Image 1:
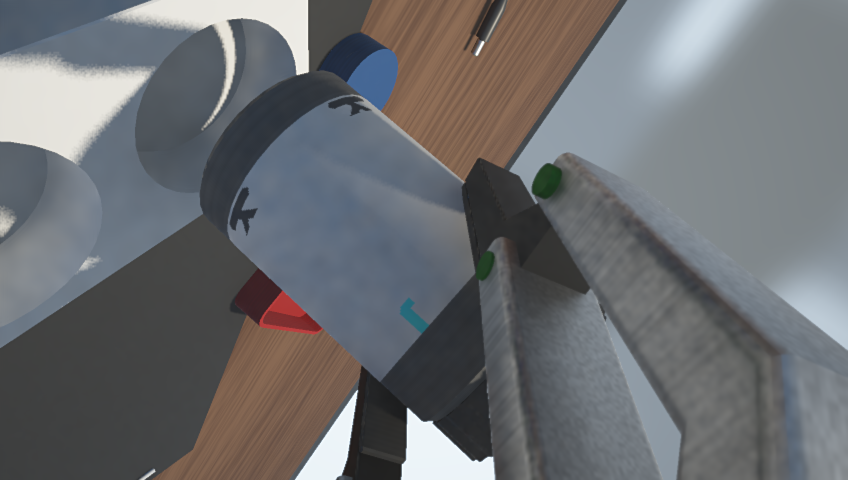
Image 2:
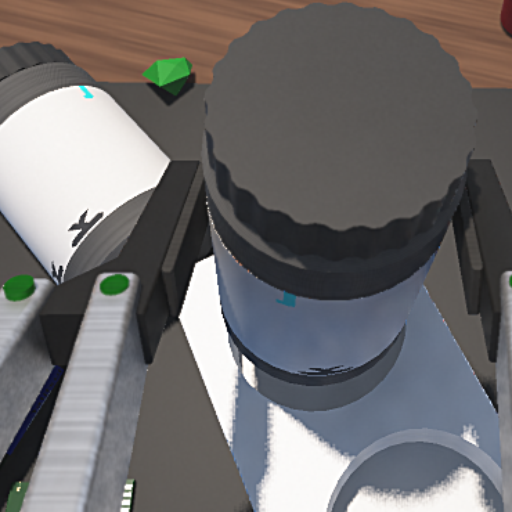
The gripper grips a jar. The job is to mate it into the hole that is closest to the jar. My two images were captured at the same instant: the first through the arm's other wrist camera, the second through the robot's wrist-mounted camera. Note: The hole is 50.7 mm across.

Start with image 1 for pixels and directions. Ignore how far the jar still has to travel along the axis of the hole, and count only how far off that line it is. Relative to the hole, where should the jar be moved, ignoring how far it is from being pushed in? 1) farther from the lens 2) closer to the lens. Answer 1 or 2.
2

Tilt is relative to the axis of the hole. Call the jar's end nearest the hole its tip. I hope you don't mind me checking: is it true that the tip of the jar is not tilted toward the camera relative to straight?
No

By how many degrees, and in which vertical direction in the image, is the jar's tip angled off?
4° up

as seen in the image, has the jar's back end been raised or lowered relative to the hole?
it's been lowered.
